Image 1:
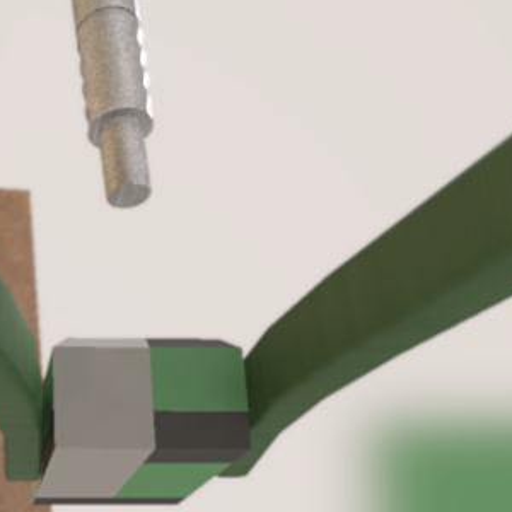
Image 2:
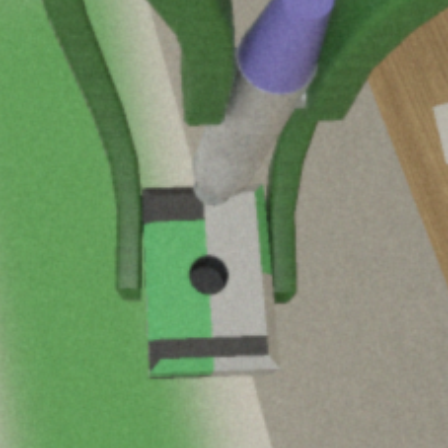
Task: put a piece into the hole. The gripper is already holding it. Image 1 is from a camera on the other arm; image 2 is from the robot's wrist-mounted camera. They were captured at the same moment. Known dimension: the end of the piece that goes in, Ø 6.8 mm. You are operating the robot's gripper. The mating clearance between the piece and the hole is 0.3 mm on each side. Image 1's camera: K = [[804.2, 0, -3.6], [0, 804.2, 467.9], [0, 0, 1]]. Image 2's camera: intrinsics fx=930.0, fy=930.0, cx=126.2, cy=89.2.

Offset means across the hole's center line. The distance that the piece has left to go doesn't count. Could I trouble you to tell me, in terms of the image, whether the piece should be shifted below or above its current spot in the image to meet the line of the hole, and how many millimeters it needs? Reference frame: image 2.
Below, 10.6 mm

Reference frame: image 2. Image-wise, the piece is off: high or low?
High

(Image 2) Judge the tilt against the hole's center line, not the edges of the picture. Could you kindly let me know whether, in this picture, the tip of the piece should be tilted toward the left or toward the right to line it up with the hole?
The tip should be tilted toward the right.

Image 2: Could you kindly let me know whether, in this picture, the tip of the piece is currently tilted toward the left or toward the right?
The tip is tilted toward the left.

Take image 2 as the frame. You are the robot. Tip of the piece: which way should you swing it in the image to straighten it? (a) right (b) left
a
